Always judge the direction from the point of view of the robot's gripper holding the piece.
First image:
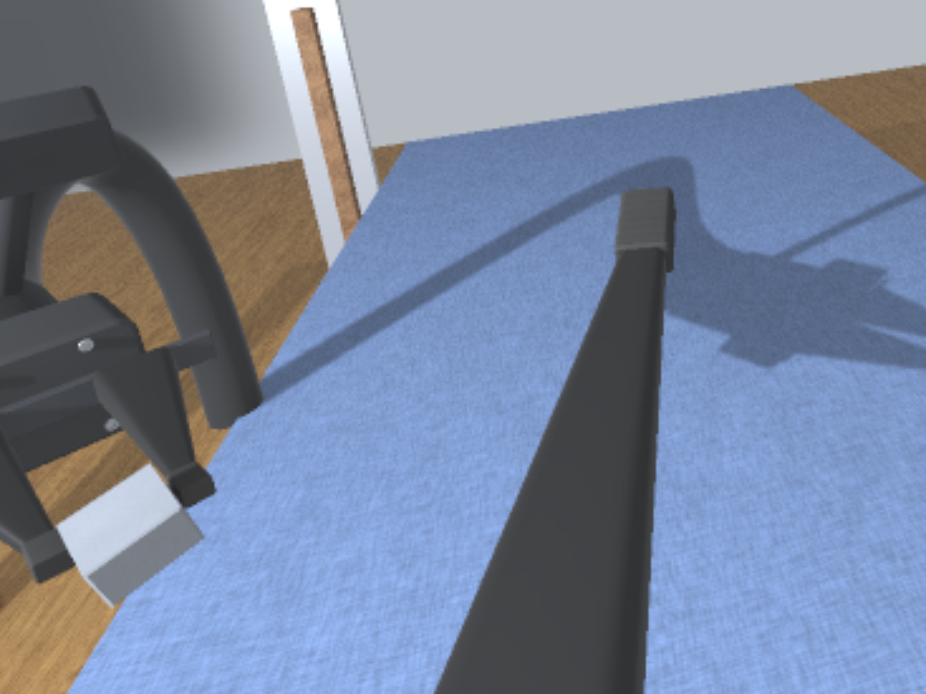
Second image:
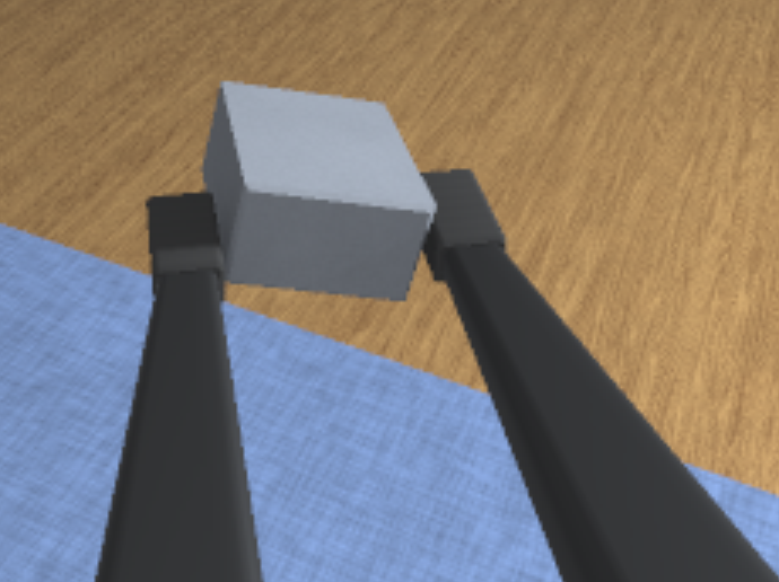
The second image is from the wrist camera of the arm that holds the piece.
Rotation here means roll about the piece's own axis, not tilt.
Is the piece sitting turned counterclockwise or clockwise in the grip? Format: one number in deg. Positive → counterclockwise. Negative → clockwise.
-13.8
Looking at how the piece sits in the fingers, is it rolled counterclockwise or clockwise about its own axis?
Clockwise
